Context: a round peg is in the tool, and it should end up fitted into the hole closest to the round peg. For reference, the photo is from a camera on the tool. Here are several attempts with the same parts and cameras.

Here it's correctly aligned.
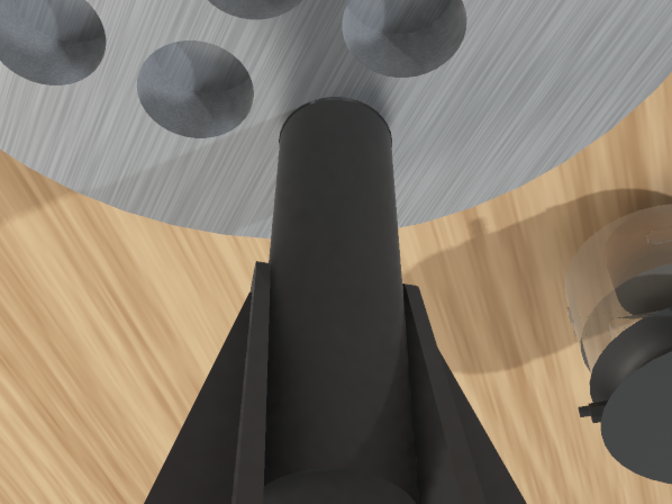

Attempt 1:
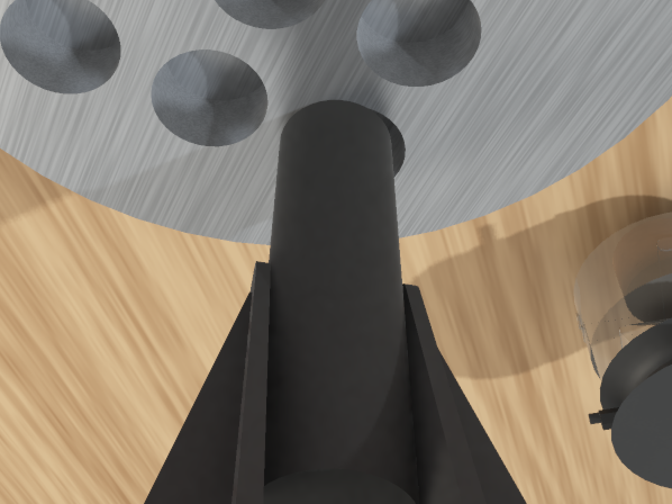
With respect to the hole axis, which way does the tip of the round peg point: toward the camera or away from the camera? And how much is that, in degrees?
0.0°
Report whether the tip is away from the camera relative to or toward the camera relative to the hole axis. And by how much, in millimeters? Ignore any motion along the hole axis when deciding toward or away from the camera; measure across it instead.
1.8 mm toward
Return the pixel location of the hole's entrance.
(348, 152)
